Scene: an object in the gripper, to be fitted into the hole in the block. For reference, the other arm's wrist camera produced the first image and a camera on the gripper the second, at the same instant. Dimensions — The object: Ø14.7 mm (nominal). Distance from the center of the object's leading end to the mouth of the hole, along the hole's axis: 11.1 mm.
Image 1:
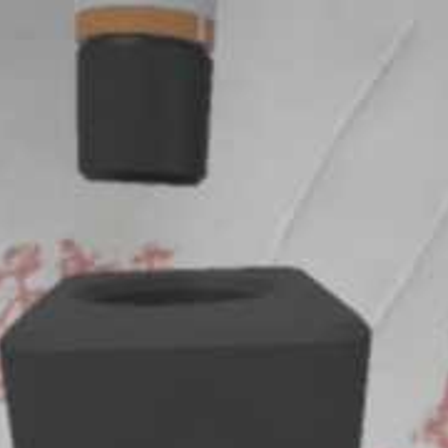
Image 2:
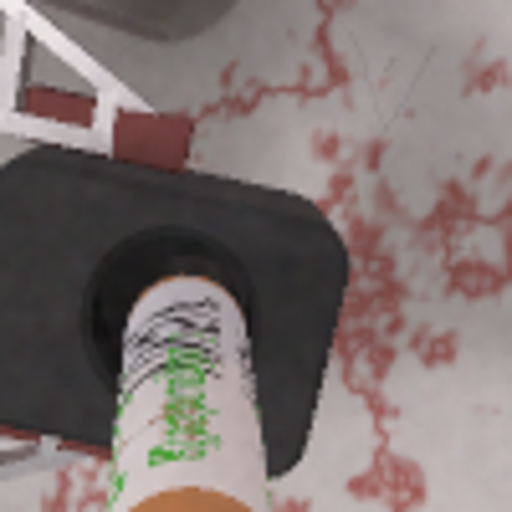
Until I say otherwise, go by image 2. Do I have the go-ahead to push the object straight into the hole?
No. Tilt the object's rear end 5° toward the top of the picture, pivoting on its leading end. Move the object 2.9 mm toward the bottom of the picture. Then guide it straight in.
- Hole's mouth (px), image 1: (173, 289)
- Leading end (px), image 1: (142, 183)
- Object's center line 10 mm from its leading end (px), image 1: (144, 77)
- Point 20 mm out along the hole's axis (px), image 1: (167, 86)
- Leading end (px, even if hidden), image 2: (185, 313)
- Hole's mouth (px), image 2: (170, 323)
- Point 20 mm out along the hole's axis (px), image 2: (167, 348)
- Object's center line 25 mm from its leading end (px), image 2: (186, 364)
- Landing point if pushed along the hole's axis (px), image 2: (186, 301)
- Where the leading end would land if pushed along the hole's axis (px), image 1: (147, 288)
